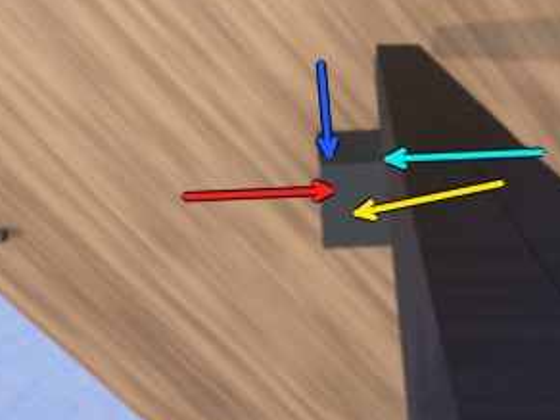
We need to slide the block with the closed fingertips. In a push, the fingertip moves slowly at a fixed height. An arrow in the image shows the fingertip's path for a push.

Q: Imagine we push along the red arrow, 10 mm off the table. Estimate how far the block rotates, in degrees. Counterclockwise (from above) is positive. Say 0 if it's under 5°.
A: 0
